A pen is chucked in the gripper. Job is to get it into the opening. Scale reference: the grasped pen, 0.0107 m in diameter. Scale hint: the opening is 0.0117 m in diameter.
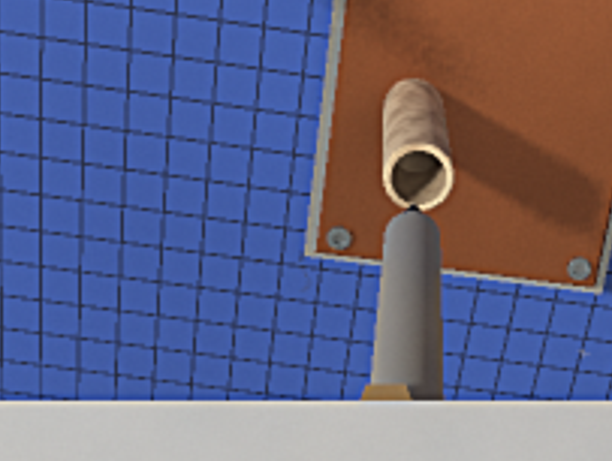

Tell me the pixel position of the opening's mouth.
[418, 177]
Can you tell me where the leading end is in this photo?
[413, 205]
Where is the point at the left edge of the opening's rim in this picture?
[390, 179]
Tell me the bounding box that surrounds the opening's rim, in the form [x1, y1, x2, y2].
[390, 150, 446, 204]
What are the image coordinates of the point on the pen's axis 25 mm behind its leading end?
[412, 244]
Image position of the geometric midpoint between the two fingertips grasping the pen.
[385, 438]
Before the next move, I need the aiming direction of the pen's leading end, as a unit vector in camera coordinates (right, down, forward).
[0.03, -0.42, 0.91]
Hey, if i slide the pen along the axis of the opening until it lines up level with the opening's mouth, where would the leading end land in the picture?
[413, 195]
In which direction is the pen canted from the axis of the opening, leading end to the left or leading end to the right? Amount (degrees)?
2° right
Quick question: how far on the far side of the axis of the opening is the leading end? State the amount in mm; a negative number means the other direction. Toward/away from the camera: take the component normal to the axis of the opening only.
3.7
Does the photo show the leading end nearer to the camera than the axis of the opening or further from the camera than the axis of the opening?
Further
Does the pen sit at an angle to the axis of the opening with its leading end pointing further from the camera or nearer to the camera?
Further
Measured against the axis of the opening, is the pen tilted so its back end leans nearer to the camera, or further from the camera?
Nearer
